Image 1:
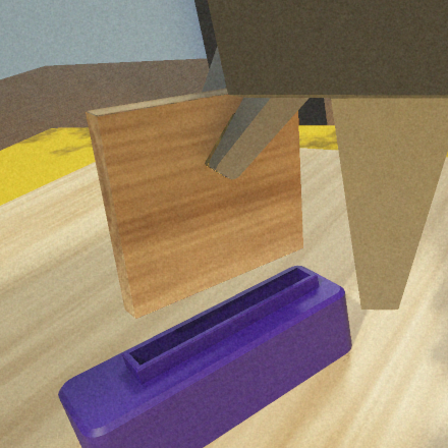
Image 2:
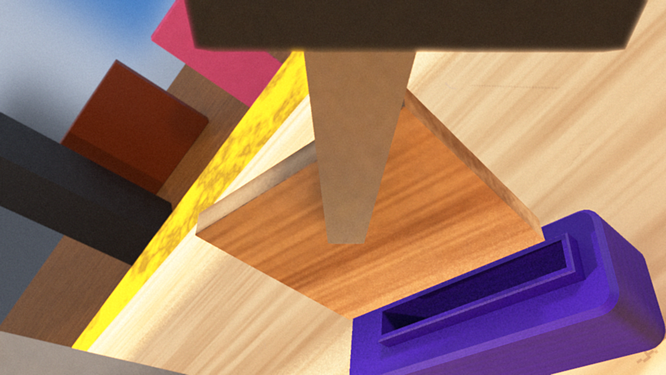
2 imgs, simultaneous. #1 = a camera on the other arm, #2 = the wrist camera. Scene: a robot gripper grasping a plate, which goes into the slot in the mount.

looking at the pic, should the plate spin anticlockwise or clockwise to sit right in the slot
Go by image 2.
clockwise
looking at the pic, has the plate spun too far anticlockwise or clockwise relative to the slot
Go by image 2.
anticlockwise
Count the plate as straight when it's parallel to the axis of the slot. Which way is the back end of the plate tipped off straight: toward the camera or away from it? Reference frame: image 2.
The back end is tipped toward the camera.
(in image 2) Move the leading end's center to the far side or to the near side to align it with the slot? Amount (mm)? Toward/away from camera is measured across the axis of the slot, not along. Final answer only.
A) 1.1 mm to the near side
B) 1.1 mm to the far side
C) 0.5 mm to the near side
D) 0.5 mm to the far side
B
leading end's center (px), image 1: [223, 276]
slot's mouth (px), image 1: [227, 311]
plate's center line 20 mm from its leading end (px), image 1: [215, 209]
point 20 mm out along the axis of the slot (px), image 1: [211, 250]
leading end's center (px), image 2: [436, 273]
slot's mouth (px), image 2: [462, 292]
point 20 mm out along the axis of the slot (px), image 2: [408, 258]
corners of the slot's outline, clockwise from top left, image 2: [382, 311], [561, 239], [566, 267], [381, 335]
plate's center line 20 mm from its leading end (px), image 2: [384, 236]
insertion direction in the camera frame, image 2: [0.73, 0.48, 0.48]
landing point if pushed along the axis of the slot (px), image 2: [466, 292]
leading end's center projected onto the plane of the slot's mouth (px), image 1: [231, 309]
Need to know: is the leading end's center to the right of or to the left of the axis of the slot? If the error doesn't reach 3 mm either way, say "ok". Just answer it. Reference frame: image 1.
ok
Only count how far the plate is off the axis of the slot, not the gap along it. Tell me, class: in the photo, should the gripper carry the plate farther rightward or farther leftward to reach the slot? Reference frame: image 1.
It should carry it farther leftward.
